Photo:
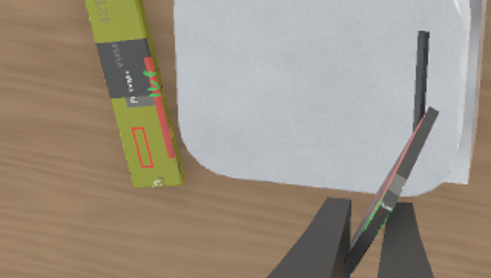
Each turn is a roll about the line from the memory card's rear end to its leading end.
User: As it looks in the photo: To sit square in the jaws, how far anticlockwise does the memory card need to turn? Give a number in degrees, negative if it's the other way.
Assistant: 24.6
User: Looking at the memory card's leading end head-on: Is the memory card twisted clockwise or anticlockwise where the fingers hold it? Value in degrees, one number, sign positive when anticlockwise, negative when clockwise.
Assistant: 24.6
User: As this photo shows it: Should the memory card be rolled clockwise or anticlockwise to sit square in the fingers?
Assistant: Anticlockwise
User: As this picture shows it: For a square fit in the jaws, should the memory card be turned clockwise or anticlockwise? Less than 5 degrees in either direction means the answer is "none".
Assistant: Anticlockwise
